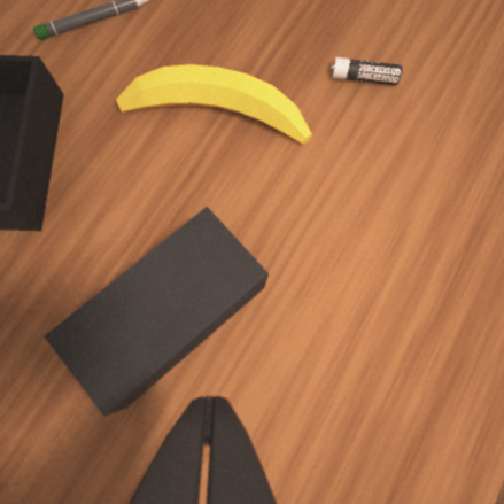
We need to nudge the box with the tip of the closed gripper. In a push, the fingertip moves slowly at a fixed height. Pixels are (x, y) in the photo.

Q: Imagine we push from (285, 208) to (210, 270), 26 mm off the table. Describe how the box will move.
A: It slides along with almost no turn.
